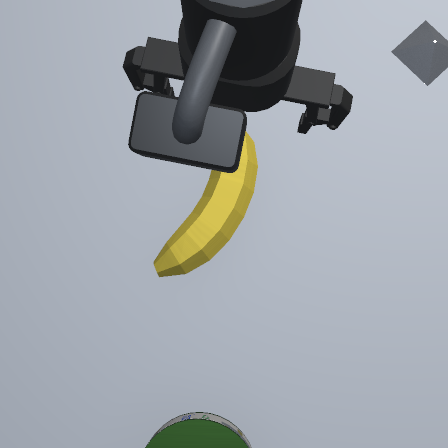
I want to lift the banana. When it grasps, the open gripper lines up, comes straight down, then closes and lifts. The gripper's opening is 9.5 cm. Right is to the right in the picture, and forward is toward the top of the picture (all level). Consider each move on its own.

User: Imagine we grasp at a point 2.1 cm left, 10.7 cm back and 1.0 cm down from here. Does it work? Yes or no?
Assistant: No

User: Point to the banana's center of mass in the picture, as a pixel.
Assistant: (216, 204)

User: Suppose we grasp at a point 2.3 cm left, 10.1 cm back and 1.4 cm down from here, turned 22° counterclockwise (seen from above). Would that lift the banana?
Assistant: No.
